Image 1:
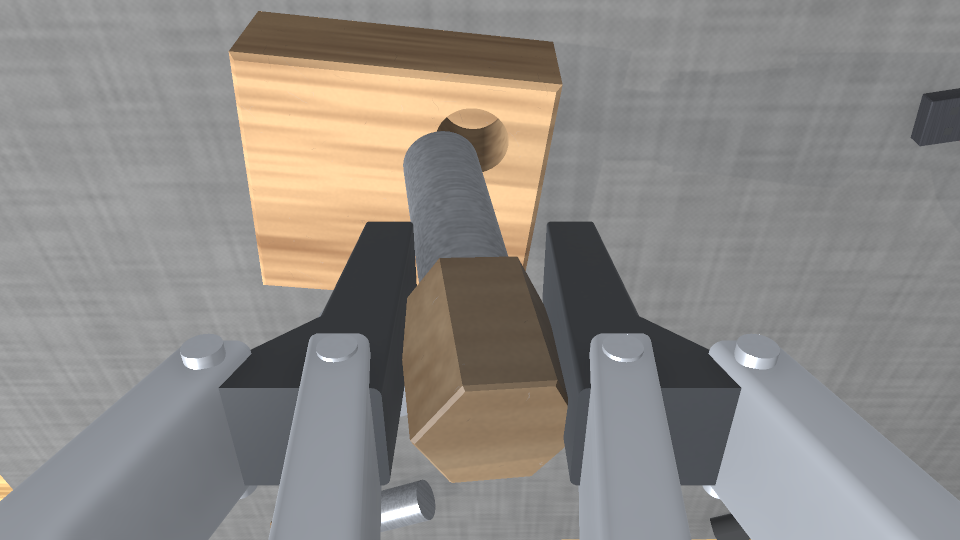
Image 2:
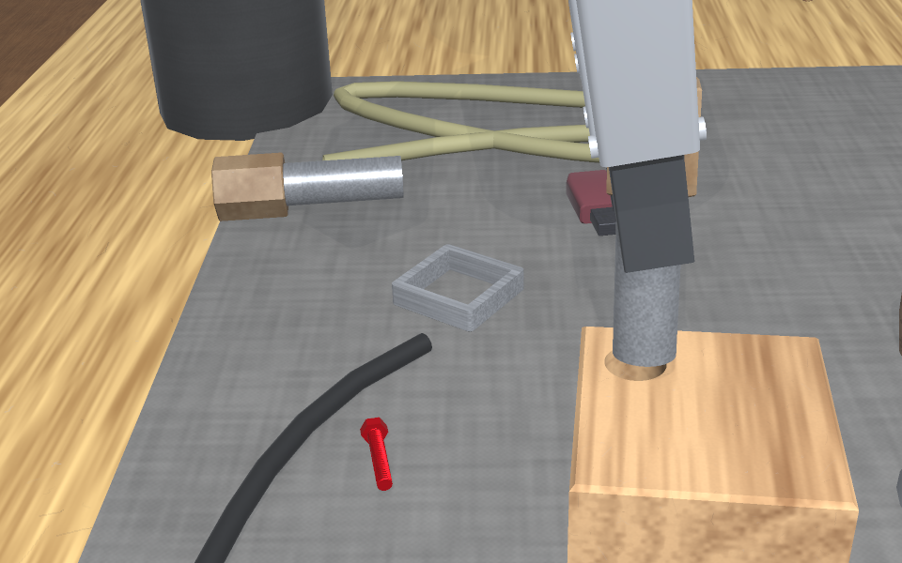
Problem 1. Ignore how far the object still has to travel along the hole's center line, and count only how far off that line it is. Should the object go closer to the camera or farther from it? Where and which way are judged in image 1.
Closer
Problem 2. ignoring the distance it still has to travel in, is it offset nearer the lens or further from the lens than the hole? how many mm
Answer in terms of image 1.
further from the lens, 2 mm
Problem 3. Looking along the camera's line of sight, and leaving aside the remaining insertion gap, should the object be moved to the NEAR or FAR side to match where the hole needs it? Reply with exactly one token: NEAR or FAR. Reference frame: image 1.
NEAR
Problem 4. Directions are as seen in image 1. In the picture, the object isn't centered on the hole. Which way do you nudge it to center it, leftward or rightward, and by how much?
Rightward, 6 mm
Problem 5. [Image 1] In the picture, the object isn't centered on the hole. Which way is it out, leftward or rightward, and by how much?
Leftward, 6 mm
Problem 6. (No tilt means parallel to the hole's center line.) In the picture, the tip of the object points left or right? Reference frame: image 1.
left
